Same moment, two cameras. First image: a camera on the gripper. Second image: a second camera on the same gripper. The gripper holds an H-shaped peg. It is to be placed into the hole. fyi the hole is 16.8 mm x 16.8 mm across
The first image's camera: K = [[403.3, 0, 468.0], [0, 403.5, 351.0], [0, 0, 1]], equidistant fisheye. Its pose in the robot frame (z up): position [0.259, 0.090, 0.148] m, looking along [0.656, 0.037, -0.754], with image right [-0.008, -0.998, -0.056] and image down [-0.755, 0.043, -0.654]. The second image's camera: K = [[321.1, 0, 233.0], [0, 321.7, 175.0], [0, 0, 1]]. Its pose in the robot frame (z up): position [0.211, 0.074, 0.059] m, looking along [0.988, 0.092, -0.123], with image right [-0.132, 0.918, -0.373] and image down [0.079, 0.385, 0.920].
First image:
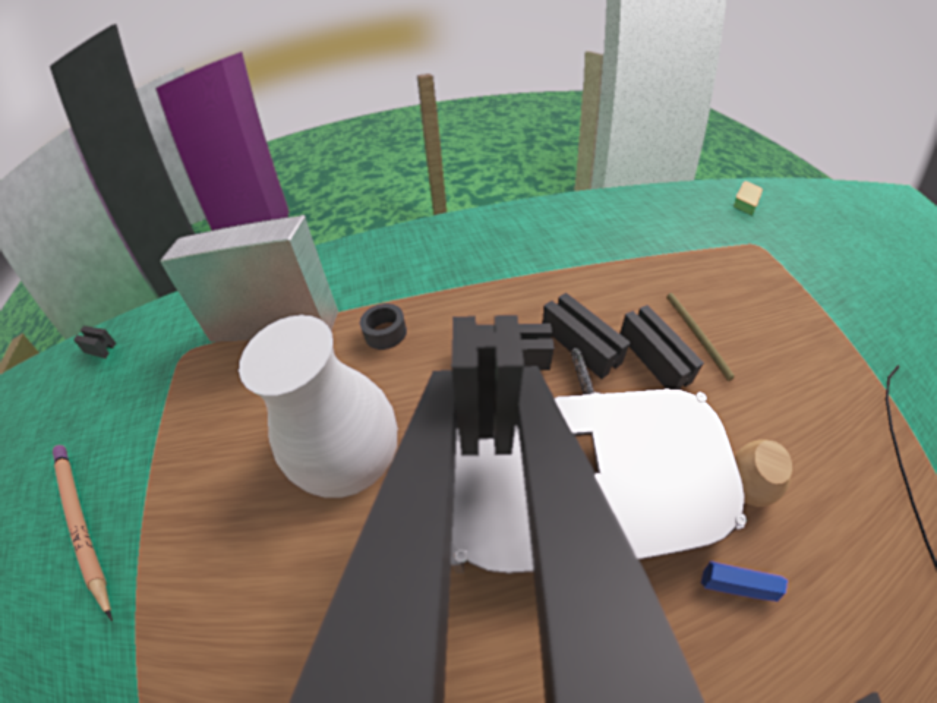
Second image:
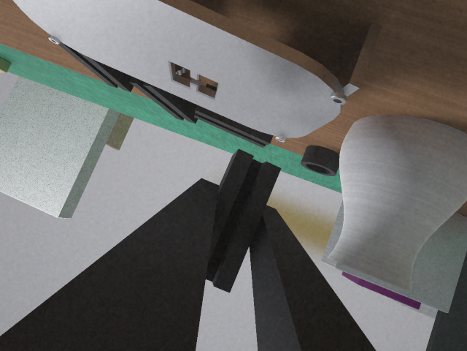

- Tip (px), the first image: (486, 433)
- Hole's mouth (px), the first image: (573, 453)
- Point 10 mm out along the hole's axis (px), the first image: (578, 439)
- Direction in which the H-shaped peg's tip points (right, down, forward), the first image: [0.03, 0.66, 0.75]
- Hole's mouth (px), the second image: (193, 82)
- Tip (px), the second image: (255, 161)
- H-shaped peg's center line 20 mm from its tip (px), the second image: (232, 214)
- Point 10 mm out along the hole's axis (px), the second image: (182, 108)
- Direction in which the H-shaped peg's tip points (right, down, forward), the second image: [0.39, -0.91, 0.12]
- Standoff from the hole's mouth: 17.0 mm
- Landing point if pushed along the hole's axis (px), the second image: (272, 117)
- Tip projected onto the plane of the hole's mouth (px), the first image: (487, 457)
